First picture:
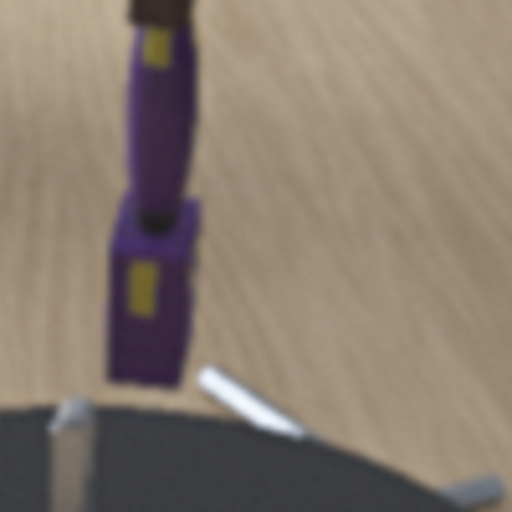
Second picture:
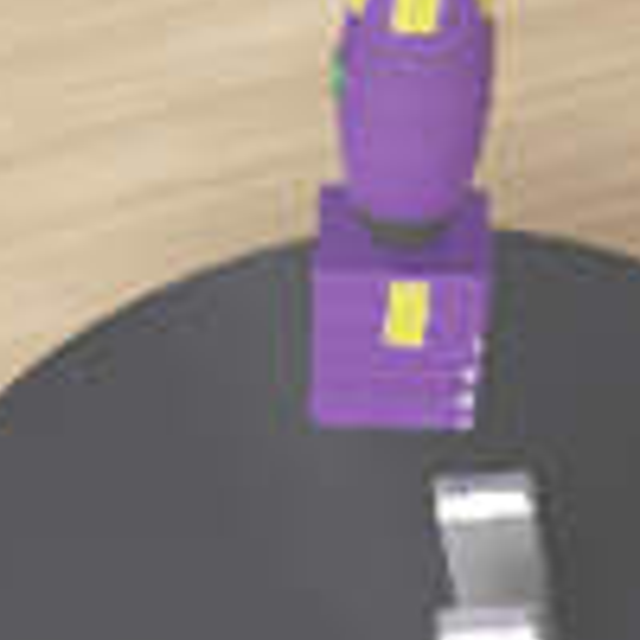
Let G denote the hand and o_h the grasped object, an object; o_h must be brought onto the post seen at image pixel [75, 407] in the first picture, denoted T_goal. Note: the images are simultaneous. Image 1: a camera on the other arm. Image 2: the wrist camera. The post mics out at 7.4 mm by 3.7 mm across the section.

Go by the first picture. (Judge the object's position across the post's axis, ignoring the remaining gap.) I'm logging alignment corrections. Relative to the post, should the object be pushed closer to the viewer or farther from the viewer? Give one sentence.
It should be pushed closer to the viewer.

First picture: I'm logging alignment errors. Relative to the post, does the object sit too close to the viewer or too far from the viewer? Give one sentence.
It sits too far from the viewer.

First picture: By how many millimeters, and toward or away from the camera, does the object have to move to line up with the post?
5.6 mm toward the camera.

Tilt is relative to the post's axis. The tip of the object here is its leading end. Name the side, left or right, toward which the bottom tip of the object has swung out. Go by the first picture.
right

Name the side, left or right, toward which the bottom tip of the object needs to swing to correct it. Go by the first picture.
left

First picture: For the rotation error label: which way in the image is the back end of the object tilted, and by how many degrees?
Left, 2°

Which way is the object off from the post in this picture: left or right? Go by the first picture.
right

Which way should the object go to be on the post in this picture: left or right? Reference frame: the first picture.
left

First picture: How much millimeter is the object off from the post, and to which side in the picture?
8.0 mm to the right

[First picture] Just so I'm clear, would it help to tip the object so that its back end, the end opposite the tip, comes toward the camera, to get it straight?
No
